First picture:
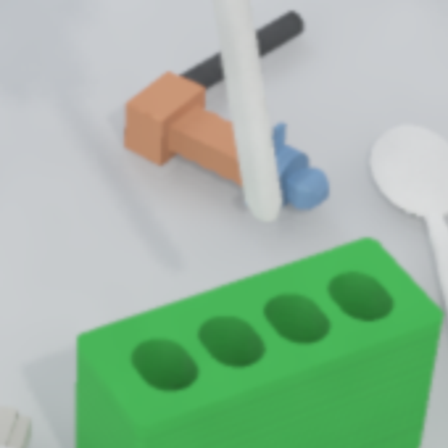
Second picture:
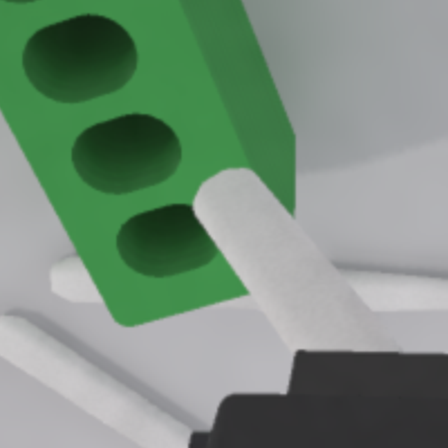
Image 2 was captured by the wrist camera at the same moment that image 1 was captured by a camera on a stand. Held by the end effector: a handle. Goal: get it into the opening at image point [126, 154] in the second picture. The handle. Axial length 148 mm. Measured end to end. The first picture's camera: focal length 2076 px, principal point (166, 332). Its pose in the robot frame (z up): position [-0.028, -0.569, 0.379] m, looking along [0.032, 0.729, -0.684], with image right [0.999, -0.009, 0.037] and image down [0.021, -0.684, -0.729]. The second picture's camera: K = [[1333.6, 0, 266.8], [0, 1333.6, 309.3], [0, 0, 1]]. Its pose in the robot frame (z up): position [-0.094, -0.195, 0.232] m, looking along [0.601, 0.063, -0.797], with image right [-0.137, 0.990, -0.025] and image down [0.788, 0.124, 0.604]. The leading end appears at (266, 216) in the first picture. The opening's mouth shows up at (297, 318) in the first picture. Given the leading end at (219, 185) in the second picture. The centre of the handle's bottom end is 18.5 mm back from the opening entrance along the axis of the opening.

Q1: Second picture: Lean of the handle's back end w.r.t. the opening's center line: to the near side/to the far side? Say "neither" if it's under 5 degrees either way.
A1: Near side
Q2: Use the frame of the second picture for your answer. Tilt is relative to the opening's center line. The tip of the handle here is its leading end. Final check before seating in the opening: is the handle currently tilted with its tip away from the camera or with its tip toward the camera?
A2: It is tilted with its tip 13° away from the camera.
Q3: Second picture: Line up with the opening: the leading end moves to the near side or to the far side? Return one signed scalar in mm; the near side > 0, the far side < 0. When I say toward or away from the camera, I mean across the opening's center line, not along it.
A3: -8.6
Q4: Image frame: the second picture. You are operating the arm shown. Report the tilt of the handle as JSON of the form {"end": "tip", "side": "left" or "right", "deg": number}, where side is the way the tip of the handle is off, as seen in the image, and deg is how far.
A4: {"end": "tip", "side": "left", "deg": 18}
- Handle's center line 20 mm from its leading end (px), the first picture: (253, 138)
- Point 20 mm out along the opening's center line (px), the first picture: (303, 254)
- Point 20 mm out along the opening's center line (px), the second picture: (112, 223)
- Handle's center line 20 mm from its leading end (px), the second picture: (260, 239)
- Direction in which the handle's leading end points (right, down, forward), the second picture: [-0.31, -0.44, 0.84]
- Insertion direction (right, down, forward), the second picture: [0.02, -0.60, 0.80]
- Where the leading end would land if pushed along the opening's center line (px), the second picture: (225, 124)
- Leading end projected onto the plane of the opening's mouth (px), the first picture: (260, 275)
